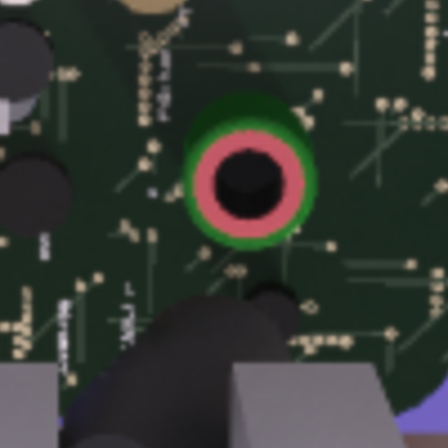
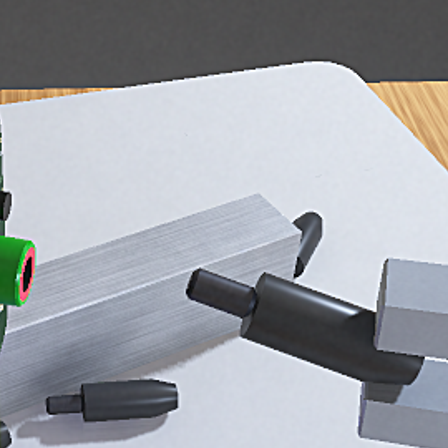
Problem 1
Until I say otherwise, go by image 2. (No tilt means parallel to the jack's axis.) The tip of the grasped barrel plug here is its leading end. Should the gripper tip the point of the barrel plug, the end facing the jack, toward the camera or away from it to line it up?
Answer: Away from it
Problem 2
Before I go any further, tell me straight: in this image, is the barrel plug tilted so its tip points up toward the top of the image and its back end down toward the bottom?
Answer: Yes
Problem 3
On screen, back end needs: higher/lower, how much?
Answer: Higher, 10°
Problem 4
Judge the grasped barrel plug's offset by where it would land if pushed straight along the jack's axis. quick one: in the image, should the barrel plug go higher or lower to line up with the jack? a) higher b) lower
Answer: b
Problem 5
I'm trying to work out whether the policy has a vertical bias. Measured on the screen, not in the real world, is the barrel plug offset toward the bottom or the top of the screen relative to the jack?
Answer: Top
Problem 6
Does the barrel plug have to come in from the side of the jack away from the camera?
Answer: Yes
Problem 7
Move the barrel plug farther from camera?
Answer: No
